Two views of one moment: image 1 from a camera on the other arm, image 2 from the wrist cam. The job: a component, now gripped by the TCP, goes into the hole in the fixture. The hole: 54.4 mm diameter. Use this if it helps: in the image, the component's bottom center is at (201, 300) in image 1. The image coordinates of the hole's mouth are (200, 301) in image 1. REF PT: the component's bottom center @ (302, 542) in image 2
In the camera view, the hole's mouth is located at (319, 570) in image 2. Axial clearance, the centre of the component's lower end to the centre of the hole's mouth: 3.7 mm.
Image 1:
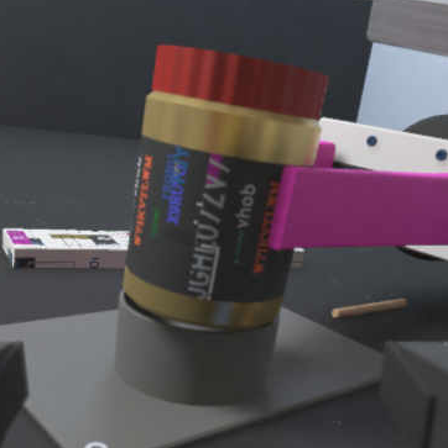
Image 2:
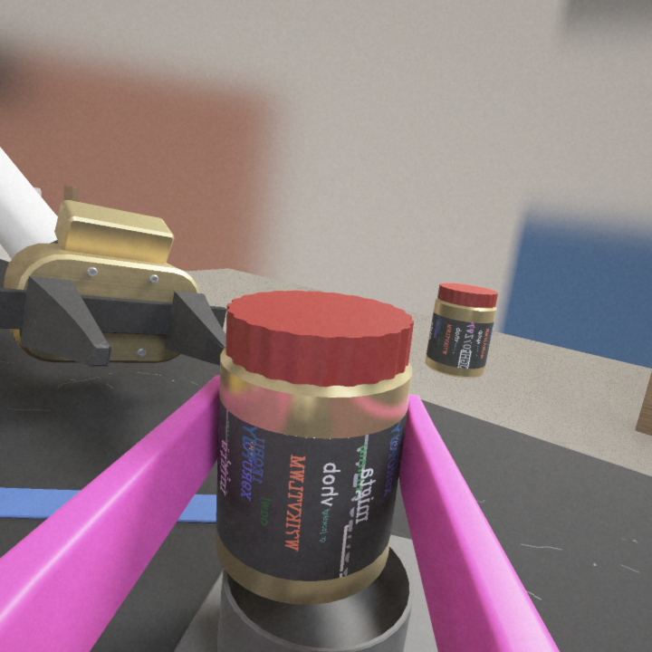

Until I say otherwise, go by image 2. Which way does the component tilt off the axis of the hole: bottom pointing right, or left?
Right
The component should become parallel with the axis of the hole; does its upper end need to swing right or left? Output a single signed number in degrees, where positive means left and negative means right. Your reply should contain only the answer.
-2
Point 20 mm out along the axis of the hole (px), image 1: (207, 247)
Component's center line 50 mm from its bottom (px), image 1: (228, 148)
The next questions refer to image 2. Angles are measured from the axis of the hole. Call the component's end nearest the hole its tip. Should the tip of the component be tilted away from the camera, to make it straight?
No
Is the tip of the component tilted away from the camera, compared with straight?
Yes
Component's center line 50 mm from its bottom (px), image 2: (314, 394)
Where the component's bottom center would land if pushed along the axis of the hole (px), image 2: (301, 552)
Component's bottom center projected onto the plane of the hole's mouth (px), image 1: (199, 310)
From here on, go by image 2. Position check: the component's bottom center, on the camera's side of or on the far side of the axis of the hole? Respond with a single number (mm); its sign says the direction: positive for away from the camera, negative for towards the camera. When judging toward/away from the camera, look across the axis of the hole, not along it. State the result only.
6.9
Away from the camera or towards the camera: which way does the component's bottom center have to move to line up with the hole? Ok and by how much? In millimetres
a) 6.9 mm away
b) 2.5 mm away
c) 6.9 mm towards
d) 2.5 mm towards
c
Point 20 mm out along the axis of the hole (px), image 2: (326, 512)
